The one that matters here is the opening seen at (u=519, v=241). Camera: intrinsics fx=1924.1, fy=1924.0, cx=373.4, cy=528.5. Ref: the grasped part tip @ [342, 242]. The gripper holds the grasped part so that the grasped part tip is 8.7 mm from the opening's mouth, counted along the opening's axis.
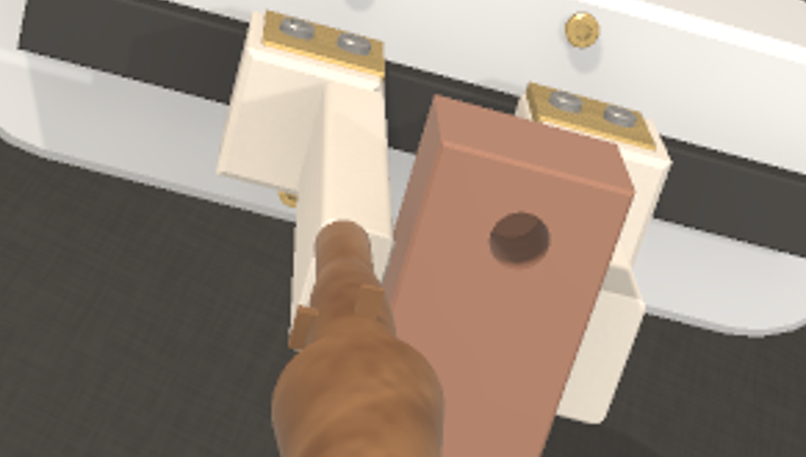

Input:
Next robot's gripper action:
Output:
Swing the grasped part's tail end 2° left, pivoting on its tip. Shift the grasped part 17.7 mm right and 5.4 mm away from the camera. Then push it straight in.
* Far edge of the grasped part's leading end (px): [344, 262]
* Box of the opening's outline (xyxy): [489, 212, 550, 269]
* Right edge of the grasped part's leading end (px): [363, 239]
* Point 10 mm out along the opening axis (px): [527, 277]
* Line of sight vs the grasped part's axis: 21°
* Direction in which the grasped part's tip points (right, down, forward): [-0.05, -0.49, 0.87]
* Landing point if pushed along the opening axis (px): [342, 211]
